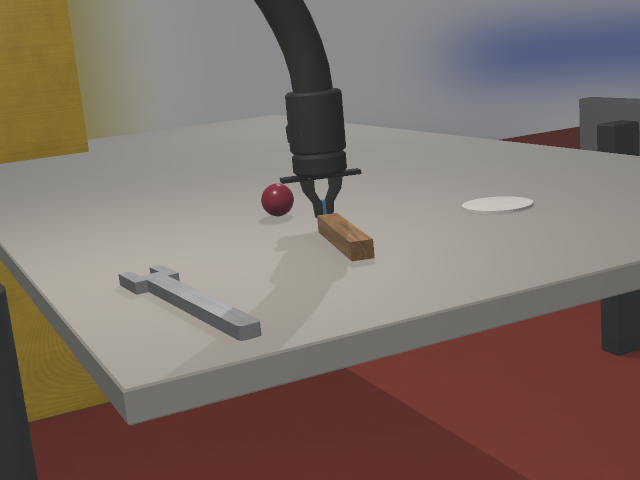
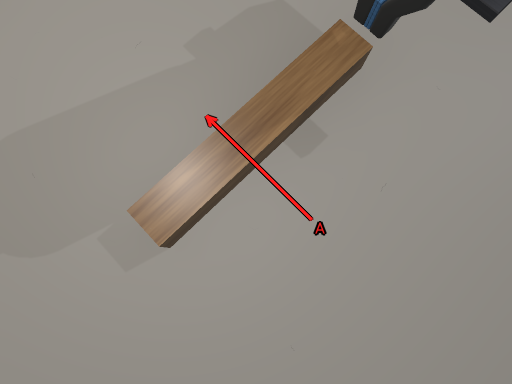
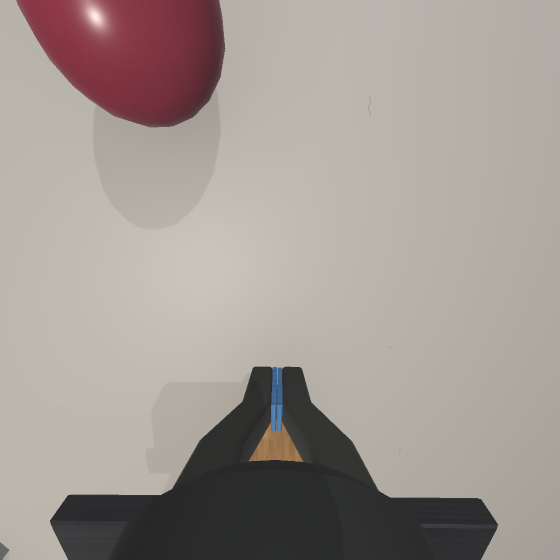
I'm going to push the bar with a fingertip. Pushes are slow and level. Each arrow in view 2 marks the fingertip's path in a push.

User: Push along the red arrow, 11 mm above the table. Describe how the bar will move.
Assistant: It slides, and turns clockwise by about 35° (seen from above).

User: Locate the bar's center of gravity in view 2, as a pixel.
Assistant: (256, 131)
